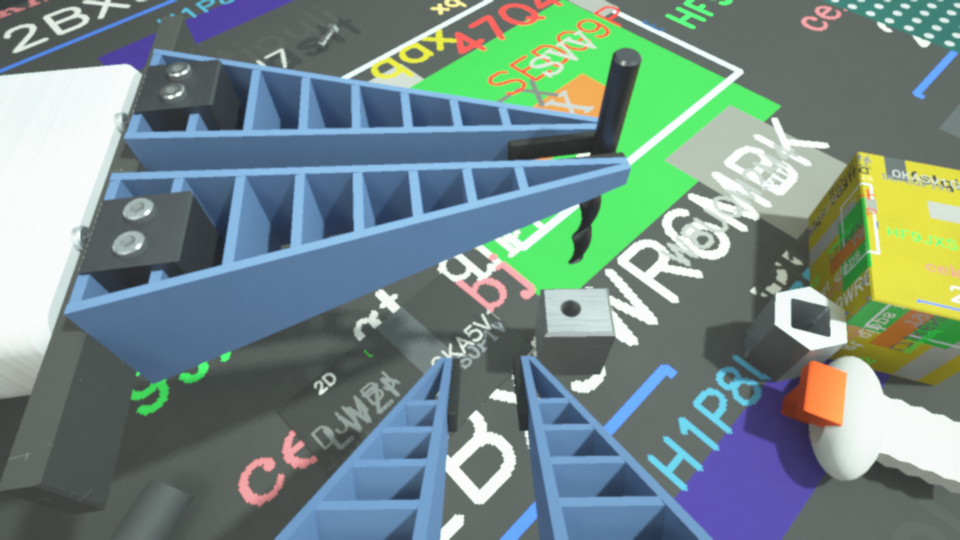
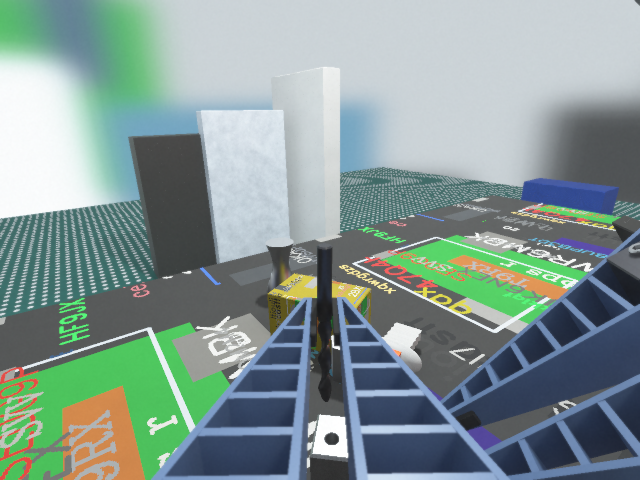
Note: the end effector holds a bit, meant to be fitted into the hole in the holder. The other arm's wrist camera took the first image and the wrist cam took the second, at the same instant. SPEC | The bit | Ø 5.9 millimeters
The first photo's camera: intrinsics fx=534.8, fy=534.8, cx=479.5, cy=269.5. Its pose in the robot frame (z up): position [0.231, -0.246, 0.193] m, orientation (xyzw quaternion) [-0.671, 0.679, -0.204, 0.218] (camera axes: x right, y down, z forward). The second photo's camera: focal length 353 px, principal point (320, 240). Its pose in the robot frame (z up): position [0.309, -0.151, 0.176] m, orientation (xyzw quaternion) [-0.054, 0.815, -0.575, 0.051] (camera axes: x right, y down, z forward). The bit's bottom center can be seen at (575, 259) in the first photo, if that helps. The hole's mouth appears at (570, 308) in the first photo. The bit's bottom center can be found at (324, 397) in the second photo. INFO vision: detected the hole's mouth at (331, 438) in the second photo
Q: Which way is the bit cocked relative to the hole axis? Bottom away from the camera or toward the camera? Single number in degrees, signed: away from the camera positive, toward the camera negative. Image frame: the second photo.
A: -1

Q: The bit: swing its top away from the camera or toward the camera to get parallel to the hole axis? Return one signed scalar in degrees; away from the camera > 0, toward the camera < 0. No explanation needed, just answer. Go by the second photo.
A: -1

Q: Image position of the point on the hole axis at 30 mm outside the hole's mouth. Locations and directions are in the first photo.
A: (582, 256)

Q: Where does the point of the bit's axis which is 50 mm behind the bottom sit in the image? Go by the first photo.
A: (607, 136)

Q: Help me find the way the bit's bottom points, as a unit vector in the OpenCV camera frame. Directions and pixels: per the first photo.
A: [0.00, 0.56, 0.83]

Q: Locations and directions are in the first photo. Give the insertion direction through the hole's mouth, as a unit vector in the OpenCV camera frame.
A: [0.02, 0.57, 0.82]

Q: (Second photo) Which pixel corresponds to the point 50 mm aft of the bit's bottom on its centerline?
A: (324, 295)

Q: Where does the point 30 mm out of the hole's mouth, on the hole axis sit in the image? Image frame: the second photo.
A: (331, 387)

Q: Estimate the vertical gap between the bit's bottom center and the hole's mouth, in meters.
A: 0.0248 m

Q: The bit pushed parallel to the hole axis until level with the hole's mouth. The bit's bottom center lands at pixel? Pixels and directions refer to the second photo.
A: (325, 439)

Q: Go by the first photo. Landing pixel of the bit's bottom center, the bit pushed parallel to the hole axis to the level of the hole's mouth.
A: (567, 301)

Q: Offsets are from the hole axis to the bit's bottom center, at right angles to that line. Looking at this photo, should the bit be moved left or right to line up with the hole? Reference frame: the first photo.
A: It should be moved right.

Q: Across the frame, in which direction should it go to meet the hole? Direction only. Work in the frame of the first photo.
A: right
